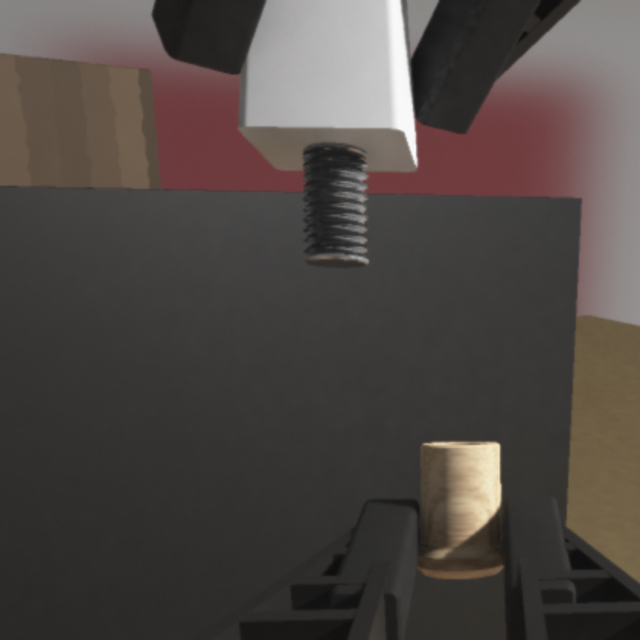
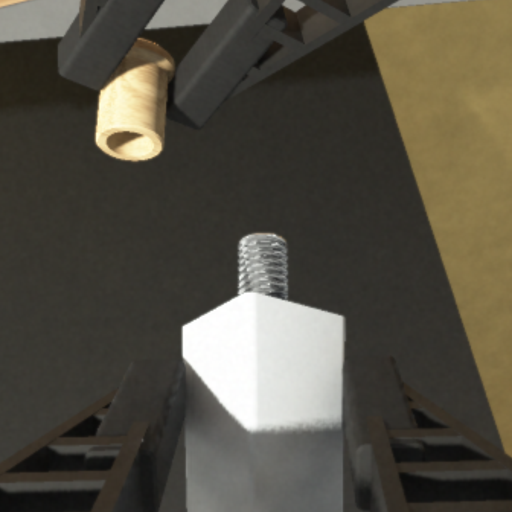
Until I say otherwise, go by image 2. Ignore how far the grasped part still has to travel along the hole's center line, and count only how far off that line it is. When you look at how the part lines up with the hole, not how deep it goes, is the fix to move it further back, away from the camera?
Yes

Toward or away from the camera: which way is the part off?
Toward the camera

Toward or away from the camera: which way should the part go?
Away from the camera

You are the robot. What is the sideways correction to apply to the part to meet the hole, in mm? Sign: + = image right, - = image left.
-29 mm

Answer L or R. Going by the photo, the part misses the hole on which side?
R
